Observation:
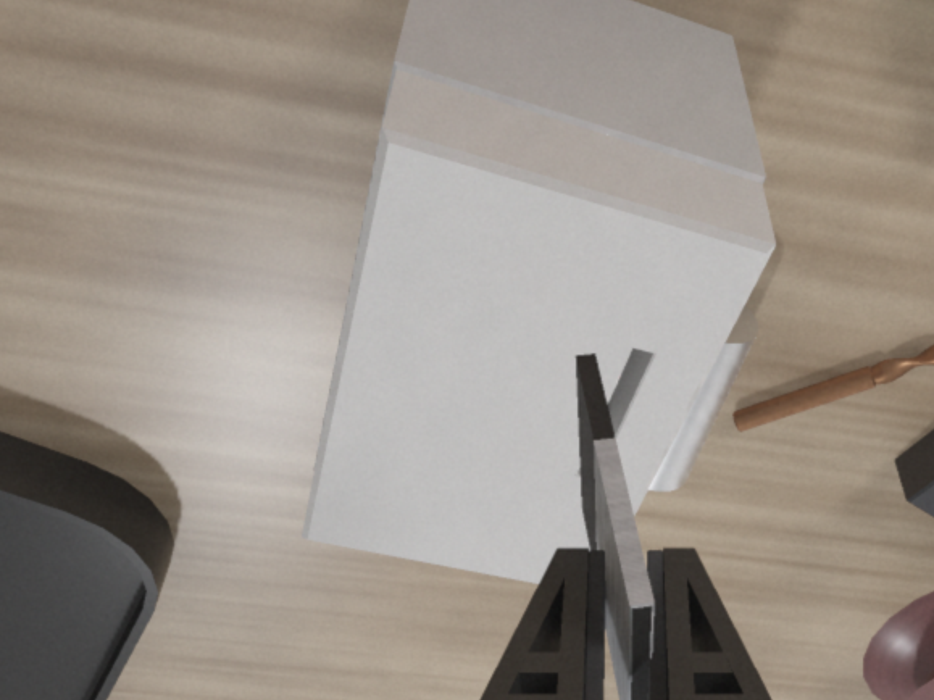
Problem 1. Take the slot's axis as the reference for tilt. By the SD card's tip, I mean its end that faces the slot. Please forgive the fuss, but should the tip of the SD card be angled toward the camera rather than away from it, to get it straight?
No
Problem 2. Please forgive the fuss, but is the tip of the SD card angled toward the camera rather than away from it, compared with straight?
Yes
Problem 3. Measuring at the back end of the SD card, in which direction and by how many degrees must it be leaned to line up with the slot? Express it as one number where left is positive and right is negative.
+8°
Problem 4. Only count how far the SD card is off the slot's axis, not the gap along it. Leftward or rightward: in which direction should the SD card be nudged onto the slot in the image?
Rightward
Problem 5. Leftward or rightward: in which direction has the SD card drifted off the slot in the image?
Leftward
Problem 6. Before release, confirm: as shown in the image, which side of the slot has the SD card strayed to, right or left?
Left
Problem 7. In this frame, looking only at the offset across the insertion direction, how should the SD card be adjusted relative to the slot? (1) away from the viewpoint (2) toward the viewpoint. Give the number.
1
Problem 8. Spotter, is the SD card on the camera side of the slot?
Yes
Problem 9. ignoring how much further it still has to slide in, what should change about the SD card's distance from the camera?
make it farther
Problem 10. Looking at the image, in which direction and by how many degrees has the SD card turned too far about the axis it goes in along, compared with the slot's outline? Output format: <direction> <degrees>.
counterclockwise 19
